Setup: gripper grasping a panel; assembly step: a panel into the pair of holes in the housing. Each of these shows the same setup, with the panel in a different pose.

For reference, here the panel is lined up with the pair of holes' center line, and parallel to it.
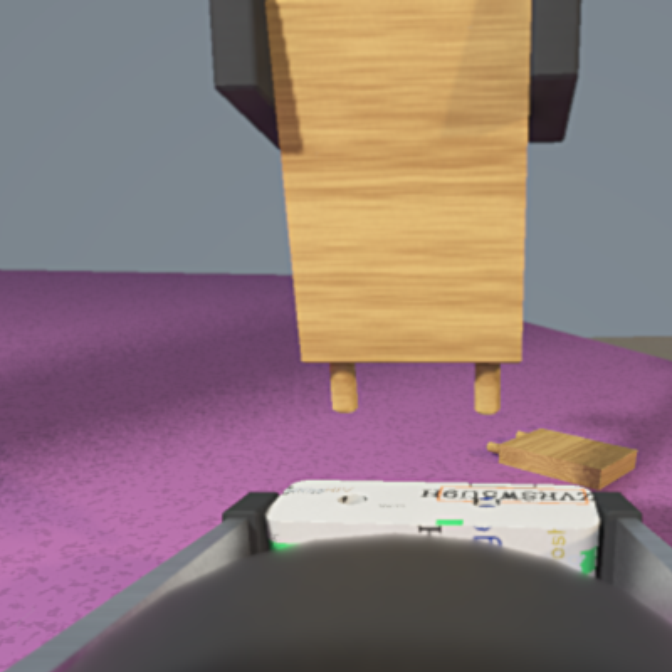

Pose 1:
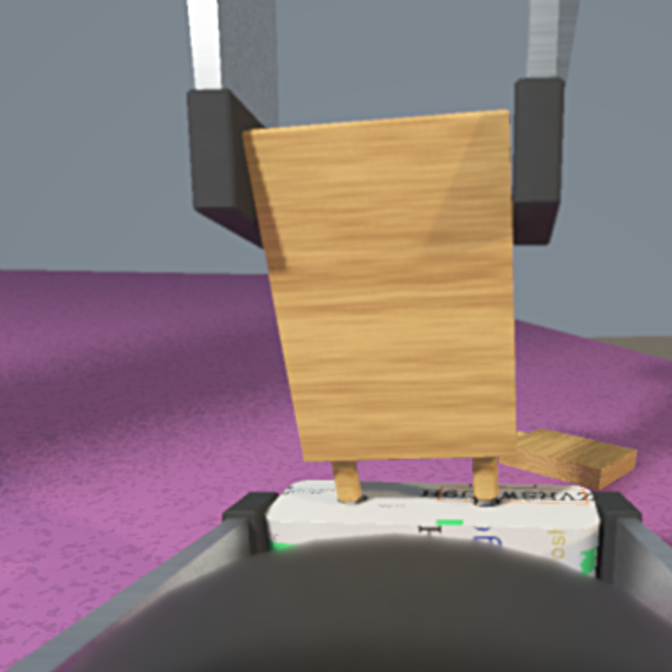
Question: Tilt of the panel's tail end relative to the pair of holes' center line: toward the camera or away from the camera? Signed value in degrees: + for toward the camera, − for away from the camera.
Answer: 5
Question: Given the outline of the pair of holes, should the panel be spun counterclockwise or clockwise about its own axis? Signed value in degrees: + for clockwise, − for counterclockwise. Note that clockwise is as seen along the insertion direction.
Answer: 0
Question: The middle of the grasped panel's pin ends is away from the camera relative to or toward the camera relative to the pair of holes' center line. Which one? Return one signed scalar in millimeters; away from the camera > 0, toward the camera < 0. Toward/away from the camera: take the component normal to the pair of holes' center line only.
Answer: -2.5
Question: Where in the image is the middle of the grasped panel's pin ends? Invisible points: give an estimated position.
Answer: (417, 496)
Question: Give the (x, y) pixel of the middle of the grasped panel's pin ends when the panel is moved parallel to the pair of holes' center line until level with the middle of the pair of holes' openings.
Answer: (417, 504)

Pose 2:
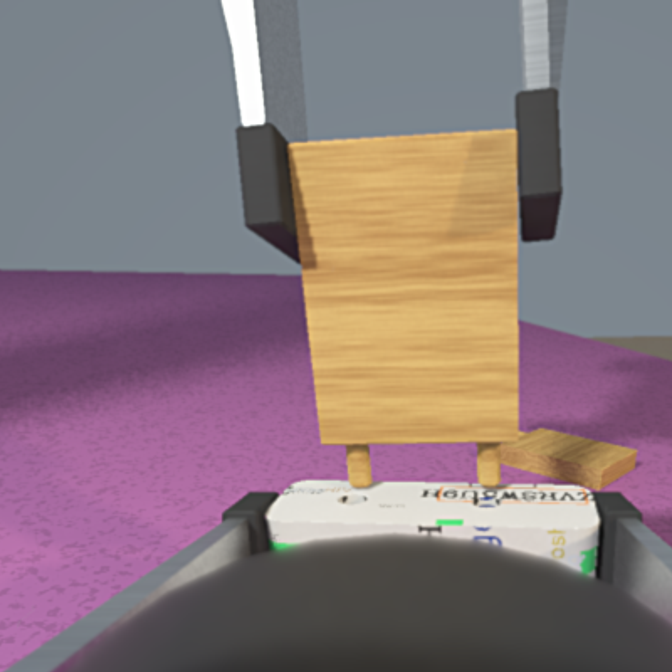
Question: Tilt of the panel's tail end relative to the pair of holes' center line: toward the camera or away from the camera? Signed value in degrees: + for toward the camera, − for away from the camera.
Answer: -3
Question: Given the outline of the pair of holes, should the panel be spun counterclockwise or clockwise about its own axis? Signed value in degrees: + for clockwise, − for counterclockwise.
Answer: 0
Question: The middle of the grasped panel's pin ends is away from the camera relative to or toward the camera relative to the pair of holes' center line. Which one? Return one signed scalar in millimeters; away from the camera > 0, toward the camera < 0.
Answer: 6.1
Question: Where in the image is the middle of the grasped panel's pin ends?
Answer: (424, 484)
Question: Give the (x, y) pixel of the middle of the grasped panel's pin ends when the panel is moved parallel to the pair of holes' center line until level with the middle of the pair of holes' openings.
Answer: (424, 488)

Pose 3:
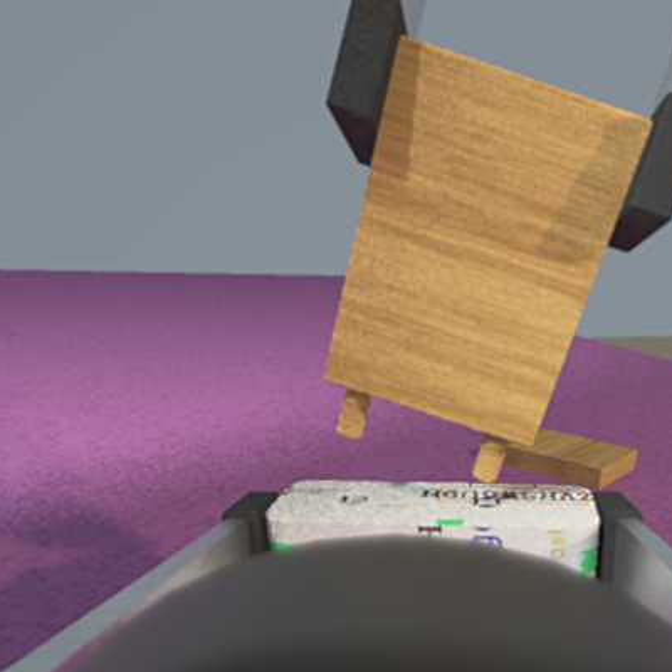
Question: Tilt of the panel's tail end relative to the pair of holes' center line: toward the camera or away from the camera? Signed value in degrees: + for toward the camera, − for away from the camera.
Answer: 3
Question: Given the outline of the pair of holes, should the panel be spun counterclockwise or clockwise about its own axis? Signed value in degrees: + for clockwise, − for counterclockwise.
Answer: 0
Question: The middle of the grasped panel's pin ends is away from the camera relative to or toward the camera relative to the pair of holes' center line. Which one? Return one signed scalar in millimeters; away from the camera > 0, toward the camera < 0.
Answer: -2.0
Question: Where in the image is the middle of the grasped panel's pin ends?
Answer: (416, 456)
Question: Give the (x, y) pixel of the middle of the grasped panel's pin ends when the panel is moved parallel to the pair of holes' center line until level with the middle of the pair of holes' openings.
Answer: (418, 503)

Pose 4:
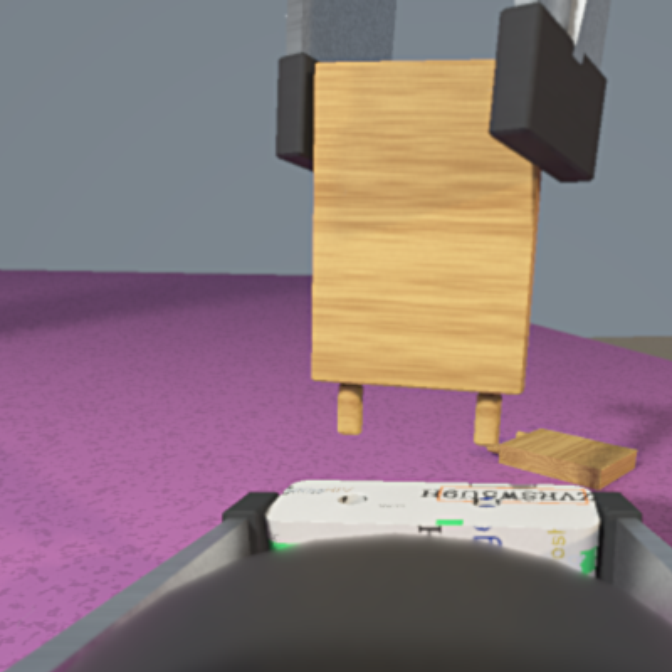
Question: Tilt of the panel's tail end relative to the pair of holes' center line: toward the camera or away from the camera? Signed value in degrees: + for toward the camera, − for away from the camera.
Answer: -10
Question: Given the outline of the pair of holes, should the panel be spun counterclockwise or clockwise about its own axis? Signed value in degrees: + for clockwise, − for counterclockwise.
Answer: -6
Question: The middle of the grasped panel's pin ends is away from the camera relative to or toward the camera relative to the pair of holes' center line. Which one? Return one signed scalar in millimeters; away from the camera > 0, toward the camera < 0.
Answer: 0.1
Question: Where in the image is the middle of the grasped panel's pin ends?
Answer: (416, 439)
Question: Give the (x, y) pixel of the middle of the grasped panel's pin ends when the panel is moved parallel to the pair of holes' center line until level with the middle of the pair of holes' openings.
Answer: (418, 499)

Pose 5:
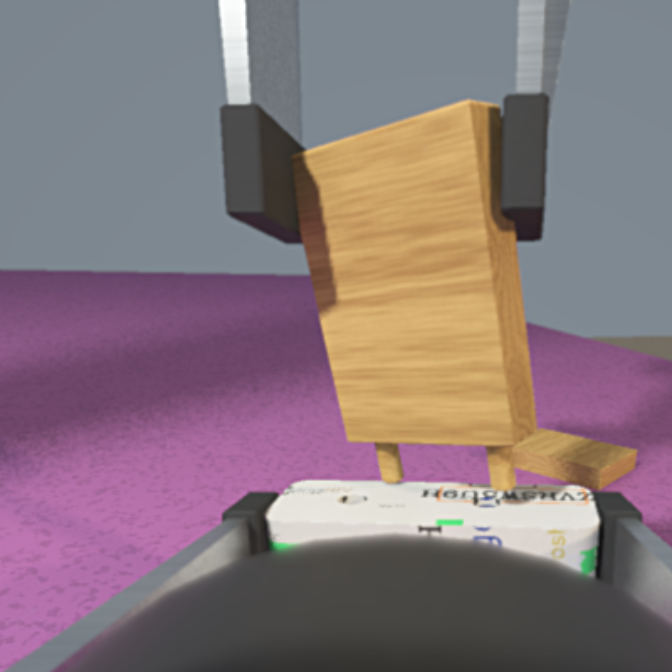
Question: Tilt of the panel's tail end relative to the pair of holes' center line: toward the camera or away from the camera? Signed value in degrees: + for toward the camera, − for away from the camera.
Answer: -1
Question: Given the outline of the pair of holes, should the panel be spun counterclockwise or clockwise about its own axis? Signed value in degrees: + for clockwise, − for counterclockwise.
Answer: -27
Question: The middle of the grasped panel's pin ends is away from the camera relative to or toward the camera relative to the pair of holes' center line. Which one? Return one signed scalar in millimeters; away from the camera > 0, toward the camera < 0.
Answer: 2.8
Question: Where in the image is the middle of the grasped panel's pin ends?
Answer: (445, 484)
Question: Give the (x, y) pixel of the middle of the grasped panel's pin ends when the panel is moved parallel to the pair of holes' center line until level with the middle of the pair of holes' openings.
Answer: (446, 494)

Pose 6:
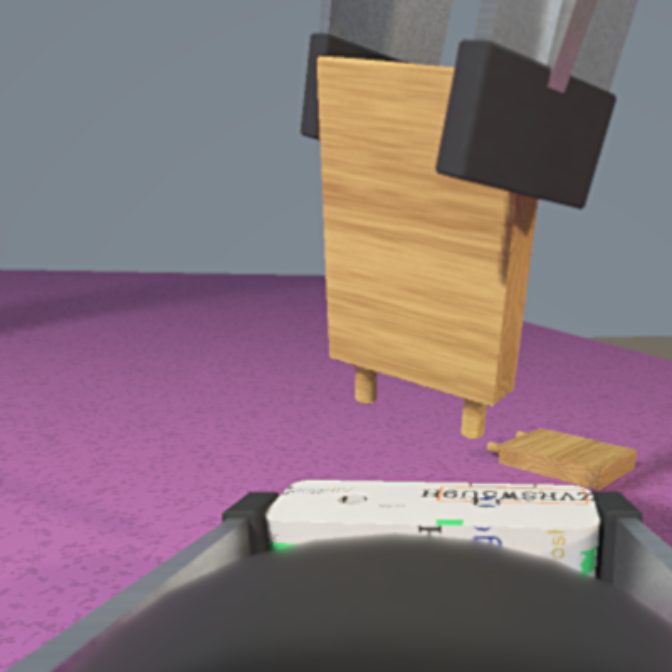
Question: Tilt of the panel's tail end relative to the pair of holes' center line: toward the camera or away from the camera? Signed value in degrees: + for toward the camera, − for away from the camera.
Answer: 12
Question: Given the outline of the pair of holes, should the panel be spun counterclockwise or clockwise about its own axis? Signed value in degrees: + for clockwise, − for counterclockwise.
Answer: -24
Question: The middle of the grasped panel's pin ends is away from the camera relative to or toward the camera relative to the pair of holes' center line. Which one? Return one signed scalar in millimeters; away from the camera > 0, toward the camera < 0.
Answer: 17.0
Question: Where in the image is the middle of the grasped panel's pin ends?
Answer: (417, 417)
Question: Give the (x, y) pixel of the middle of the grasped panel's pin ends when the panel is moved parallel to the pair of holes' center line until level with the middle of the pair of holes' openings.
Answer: (419, 471)

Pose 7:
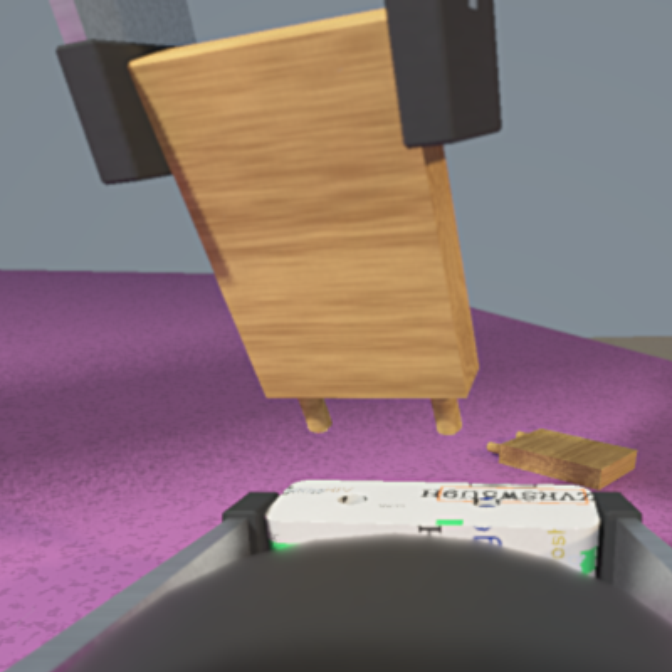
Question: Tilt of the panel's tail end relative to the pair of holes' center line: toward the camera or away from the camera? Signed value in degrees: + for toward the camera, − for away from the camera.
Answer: 18
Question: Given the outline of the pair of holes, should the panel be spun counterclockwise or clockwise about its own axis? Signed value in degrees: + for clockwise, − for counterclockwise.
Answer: -11
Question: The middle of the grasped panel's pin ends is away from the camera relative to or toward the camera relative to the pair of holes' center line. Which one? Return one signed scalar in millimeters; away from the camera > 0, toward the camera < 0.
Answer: 2.4
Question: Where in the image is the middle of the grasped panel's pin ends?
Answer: (383, 428)
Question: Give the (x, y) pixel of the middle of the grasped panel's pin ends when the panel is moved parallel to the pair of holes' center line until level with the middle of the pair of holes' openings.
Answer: (387, 496)
